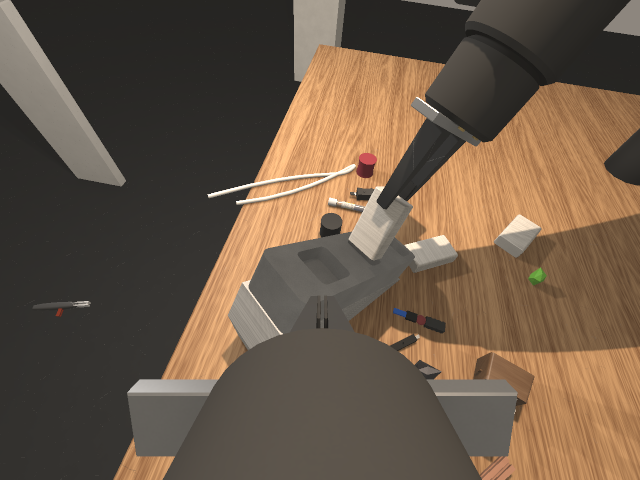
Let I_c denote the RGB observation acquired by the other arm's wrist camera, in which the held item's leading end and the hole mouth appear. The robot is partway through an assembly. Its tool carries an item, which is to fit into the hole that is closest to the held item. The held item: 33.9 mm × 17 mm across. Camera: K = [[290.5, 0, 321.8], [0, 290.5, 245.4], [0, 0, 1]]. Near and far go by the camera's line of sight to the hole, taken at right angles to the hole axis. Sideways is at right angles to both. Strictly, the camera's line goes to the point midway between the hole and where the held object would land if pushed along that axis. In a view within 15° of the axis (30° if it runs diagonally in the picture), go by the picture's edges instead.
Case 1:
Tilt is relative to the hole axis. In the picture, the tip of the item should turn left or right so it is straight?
left

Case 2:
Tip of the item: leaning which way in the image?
Right

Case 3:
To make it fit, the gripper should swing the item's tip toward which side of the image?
Left

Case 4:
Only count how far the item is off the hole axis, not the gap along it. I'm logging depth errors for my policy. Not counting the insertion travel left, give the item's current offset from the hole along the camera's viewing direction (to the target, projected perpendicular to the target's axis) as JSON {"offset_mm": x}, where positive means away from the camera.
{"offset_mm": -4.0}

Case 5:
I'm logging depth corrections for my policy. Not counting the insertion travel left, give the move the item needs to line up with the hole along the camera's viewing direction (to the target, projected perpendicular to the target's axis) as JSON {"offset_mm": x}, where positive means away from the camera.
{"offset_mm": 4.0}

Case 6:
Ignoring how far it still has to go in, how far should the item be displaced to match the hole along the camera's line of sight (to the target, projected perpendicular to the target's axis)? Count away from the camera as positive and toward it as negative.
+4.0 mm
